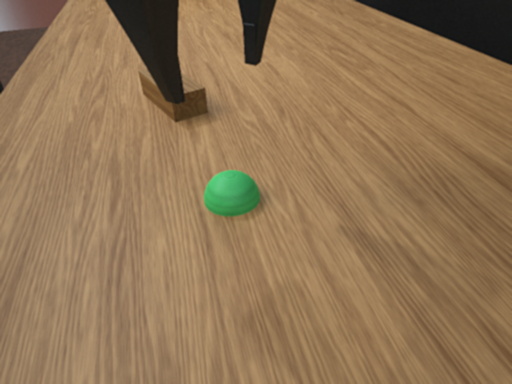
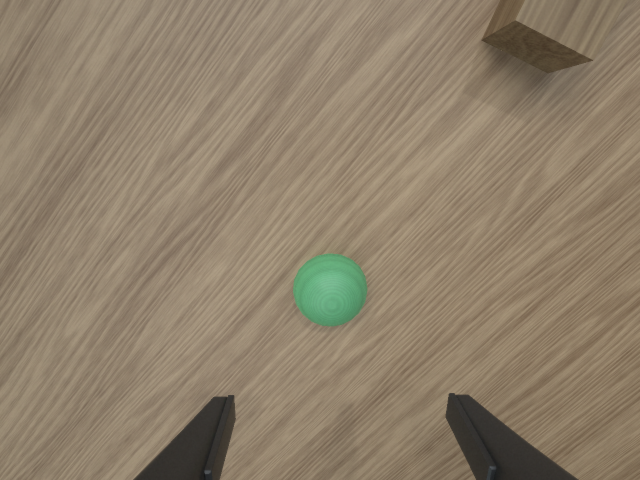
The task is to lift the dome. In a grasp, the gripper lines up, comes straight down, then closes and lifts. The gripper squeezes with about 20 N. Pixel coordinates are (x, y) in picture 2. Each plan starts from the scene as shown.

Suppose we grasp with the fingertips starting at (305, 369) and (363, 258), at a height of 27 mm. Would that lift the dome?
No

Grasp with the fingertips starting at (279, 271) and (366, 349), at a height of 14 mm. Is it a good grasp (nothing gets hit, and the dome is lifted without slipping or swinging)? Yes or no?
No
